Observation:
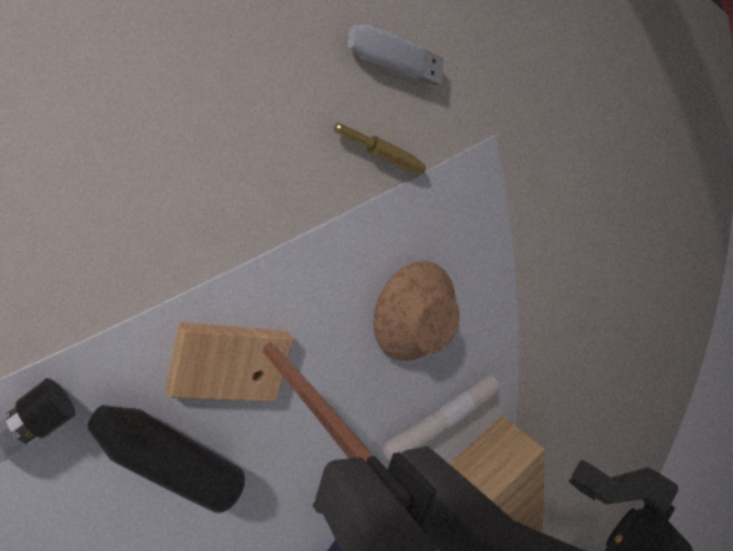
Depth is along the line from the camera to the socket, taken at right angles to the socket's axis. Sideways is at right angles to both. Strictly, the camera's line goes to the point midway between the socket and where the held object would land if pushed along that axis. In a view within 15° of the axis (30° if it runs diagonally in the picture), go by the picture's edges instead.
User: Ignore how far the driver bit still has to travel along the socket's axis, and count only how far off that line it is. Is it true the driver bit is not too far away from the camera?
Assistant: Yes

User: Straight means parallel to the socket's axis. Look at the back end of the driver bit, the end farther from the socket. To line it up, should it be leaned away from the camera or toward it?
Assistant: Away

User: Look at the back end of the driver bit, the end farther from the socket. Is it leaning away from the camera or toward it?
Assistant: Toward it

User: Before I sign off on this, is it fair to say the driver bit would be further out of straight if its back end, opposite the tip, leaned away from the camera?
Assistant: No
